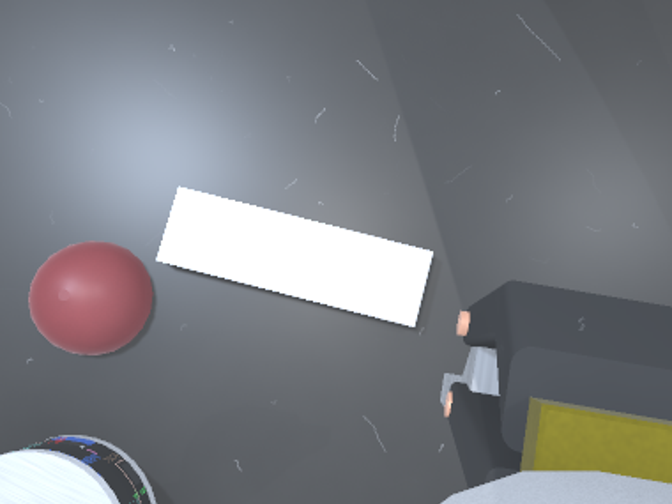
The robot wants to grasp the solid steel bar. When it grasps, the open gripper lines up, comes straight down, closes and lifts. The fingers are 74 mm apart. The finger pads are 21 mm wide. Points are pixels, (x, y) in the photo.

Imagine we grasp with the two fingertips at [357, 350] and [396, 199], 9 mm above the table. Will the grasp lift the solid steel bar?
Yes.
